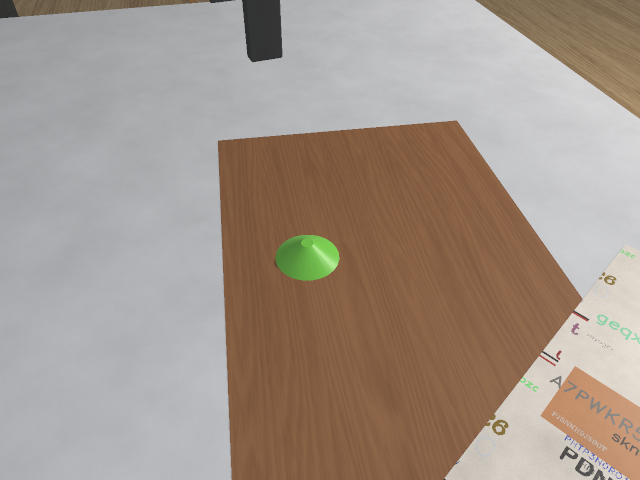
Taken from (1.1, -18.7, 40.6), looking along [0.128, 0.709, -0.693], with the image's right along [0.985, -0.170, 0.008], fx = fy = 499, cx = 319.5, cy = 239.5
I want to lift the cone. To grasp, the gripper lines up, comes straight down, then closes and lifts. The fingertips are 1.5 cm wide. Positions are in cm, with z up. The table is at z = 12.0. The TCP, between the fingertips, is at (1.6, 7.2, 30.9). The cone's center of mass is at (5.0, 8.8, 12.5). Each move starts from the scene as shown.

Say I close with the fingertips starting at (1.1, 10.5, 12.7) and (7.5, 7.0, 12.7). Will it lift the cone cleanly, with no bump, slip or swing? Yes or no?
No

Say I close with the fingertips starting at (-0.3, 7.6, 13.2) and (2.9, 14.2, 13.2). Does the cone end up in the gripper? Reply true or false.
false
